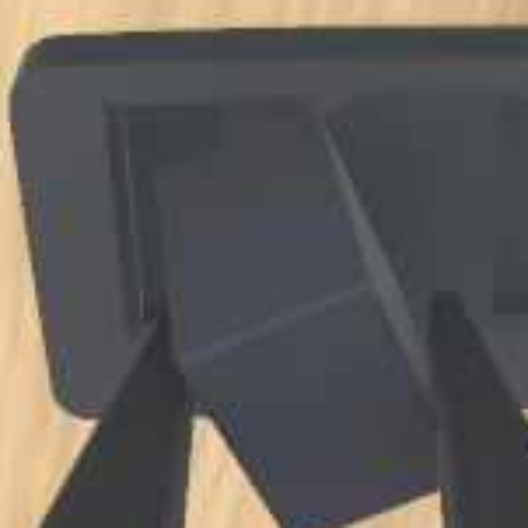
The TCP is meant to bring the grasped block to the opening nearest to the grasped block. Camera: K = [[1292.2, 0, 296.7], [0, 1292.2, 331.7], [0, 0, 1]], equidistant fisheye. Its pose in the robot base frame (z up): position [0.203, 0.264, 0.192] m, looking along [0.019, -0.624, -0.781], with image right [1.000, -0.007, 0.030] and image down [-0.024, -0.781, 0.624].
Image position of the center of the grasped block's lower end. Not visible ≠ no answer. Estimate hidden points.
[283, 233]
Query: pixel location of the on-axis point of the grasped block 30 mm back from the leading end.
[315, 373]
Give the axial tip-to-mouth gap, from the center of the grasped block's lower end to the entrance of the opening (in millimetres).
3.4 mm
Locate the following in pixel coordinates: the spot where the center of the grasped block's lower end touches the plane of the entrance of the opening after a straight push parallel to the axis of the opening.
[283, 220]
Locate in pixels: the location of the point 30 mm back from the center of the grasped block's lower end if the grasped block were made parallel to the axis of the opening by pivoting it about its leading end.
[289, 375]
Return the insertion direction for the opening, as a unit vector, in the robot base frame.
[0.00, 0.00, -1.00]
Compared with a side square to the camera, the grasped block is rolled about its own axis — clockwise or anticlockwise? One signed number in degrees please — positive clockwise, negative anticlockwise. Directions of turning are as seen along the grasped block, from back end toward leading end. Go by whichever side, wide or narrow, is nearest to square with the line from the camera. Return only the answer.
-11.6
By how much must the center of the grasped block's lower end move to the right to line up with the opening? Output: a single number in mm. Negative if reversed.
-8.6
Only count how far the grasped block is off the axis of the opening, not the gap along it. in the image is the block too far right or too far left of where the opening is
too far right
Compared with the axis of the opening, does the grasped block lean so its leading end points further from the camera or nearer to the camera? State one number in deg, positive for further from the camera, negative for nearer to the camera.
+0.3
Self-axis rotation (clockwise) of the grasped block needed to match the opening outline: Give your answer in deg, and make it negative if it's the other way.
+21.6
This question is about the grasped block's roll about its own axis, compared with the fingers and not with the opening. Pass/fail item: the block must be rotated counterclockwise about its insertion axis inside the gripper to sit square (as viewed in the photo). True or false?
False
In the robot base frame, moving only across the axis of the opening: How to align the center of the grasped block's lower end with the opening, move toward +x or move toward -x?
-x
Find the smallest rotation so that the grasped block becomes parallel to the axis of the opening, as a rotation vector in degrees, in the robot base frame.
[0, -6, 0]
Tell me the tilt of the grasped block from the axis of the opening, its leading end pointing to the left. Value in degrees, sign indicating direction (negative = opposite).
+6.1
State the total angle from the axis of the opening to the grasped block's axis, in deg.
6.1°
